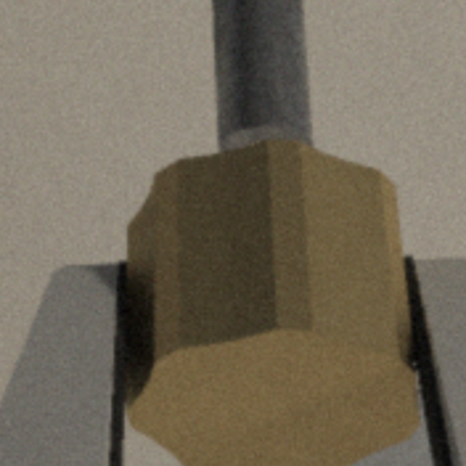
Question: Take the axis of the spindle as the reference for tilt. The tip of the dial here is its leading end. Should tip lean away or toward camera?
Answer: toward
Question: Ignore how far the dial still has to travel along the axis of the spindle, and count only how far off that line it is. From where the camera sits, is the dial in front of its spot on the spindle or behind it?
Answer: in front
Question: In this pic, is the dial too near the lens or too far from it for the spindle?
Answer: Too near
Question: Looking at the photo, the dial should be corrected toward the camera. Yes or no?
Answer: No
